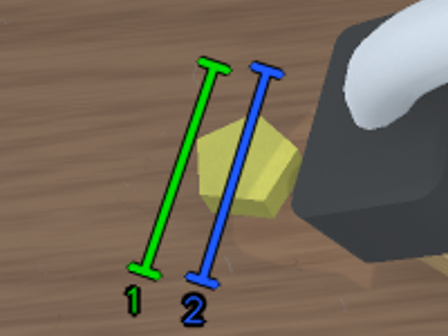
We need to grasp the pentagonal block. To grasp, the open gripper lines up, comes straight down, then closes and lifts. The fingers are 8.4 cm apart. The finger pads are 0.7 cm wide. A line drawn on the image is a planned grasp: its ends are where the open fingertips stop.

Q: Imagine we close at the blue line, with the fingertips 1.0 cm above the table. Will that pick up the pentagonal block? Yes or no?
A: Yes
